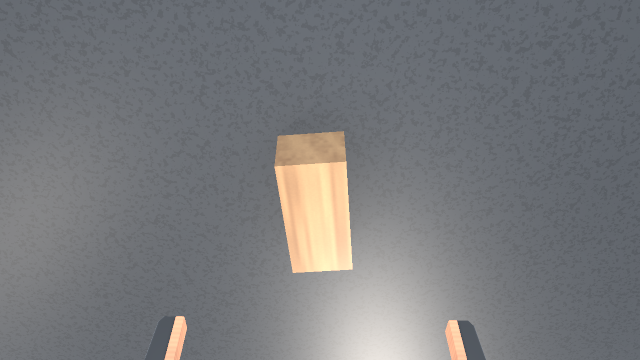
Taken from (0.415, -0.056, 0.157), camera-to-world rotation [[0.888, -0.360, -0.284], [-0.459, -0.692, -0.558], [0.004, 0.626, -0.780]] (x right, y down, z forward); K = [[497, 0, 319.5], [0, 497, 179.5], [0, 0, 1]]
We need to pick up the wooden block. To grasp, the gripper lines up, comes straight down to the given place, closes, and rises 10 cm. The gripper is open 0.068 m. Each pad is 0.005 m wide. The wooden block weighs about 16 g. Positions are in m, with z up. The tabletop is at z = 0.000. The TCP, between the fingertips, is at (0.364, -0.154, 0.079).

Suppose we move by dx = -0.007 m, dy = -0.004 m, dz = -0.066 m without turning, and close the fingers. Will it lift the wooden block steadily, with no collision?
Yes.

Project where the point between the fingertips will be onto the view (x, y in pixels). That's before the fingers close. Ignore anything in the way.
(304, 184)

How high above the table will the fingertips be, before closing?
0.014 m

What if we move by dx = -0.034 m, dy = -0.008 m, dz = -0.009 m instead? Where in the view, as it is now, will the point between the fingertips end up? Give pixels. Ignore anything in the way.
(230, 343)

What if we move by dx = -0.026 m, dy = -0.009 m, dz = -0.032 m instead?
(260, 277)

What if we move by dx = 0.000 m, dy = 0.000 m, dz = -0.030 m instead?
(317, 240)
